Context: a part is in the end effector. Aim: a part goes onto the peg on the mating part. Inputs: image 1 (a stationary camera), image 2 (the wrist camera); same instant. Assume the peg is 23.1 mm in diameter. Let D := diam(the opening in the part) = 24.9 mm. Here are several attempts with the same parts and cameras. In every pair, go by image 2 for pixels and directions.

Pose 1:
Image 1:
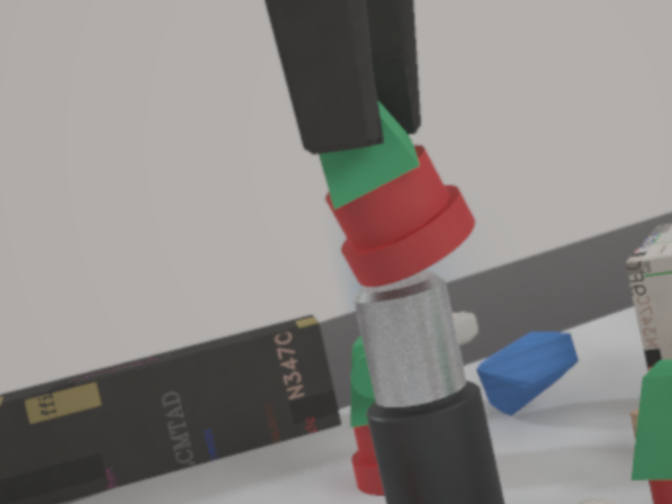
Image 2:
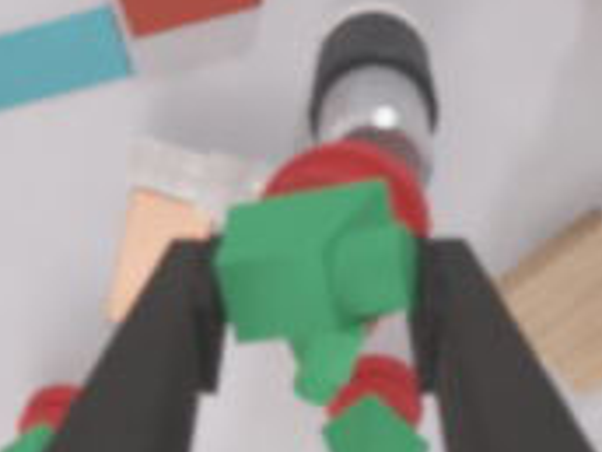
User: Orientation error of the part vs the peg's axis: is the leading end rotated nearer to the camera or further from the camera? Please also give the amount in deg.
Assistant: 13° further
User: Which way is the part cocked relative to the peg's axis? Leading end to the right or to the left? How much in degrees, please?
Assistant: 12° right
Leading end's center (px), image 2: (347, 224)
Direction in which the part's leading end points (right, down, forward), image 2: [0.28, -0.31, 0.91]
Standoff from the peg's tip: 7.5 mm

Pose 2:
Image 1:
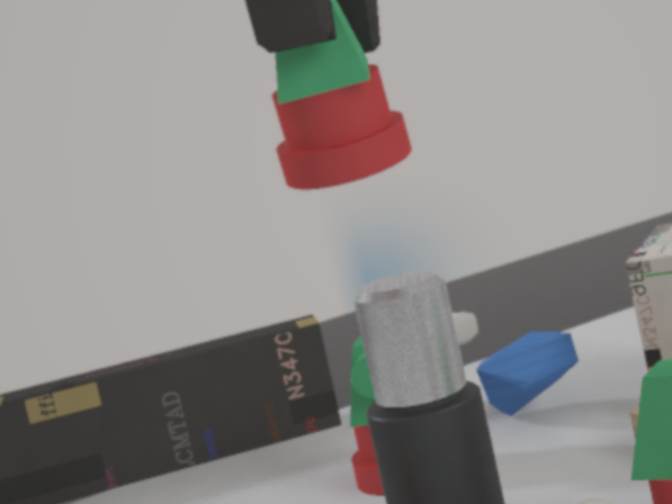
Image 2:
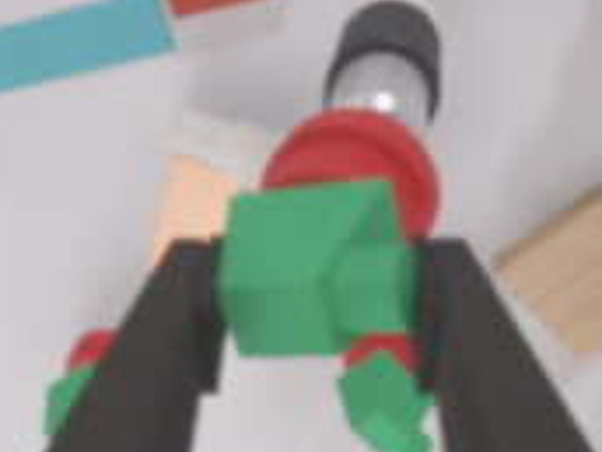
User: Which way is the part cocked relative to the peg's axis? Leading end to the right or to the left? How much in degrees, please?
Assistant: 10° right
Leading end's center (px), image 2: (355, 189)
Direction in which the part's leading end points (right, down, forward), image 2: [0.31, -0.53, 0.79]
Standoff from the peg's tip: 30.4 mm

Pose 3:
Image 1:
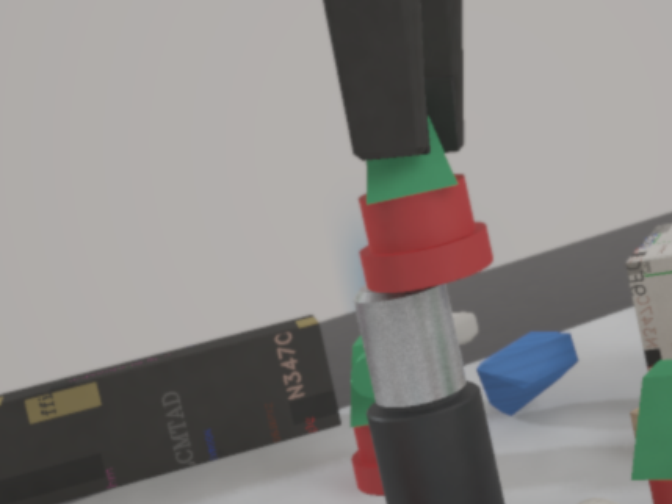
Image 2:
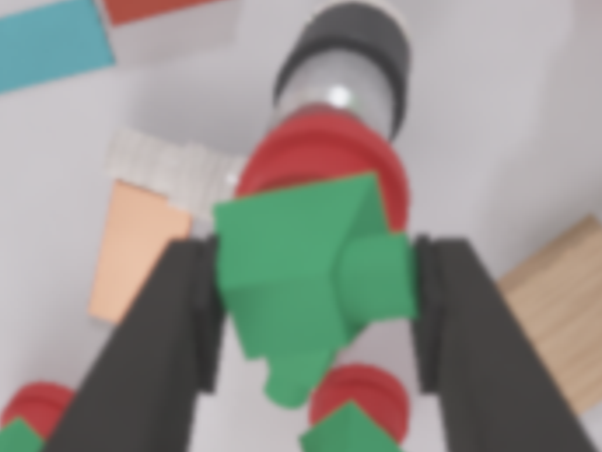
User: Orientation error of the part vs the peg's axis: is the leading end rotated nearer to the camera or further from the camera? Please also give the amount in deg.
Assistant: 0°
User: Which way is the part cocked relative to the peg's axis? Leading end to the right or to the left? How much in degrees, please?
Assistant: 1° right
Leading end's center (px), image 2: (325, 196)
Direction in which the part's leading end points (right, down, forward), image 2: [0.16, -0.49, 0.86]
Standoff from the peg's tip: 0.5 mm

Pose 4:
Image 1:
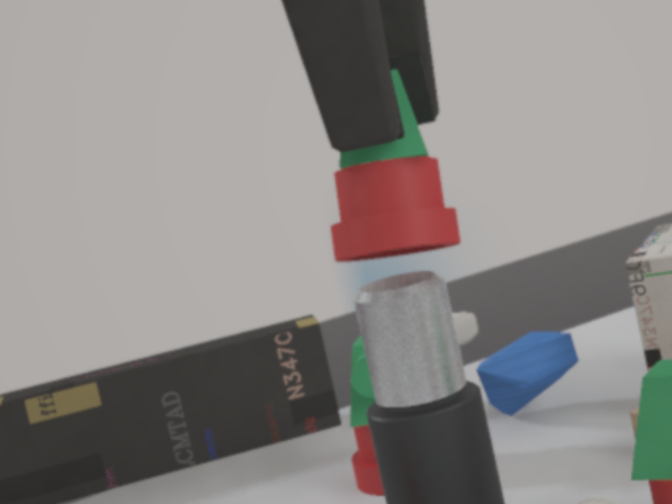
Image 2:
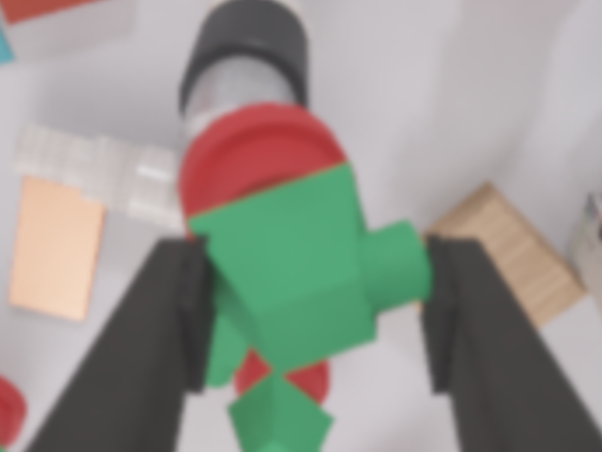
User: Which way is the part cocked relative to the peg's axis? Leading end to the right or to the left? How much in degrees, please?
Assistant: 13° left
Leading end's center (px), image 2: (262, 182)
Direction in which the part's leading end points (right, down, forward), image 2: [-0.21, -0.57, 0.79]
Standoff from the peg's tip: 6.0 mm

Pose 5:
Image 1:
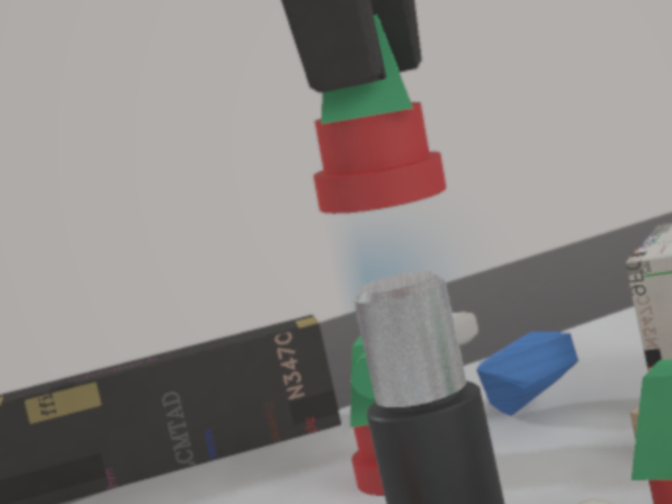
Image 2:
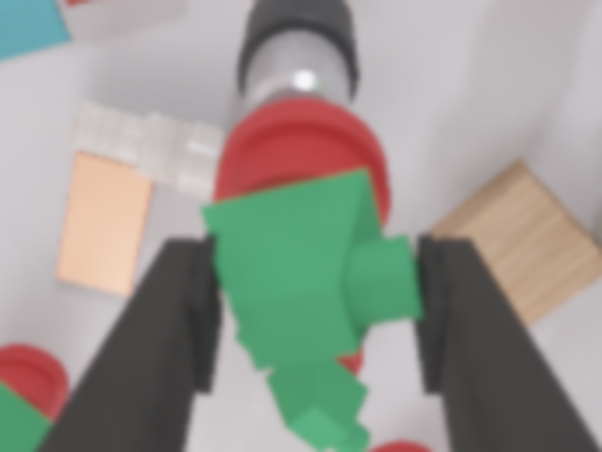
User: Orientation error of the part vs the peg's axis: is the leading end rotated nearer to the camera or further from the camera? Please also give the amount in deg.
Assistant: 3° nearer
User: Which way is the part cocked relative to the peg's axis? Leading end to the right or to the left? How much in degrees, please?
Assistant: 1° right
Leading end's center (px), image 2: (303, 177)
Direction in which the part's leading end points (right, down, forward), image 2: [0.03, -0.60, 0.80]
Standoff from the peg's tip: 20.5 mm

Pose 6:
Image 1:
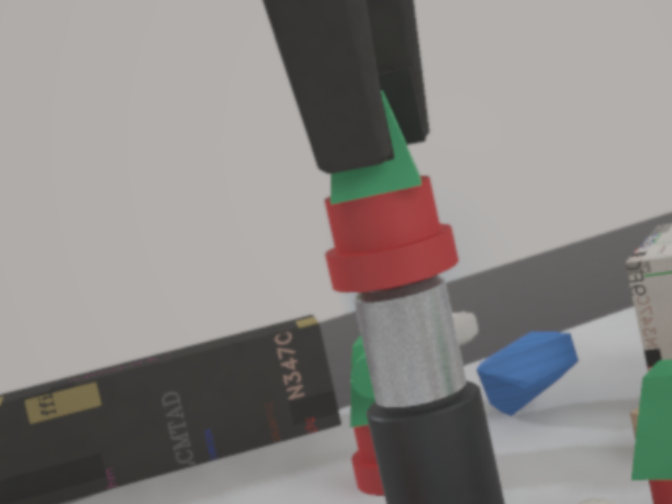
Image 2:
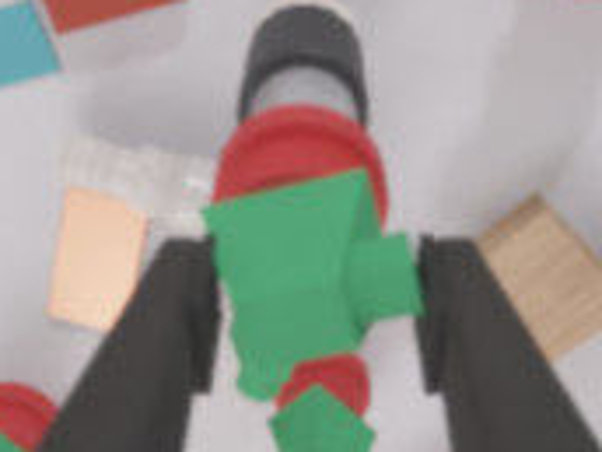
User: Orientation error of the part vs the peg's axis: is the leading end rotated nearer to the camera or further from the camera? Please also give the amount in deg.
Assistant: 0°
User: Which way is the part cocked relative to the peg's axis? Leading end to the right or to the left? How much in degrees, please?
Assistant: 0°
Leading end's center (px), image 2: (300, 183)
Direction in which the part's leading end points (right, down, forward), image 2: [0.02, -0.57, 0.82]
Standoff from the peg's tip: 1.7 mm
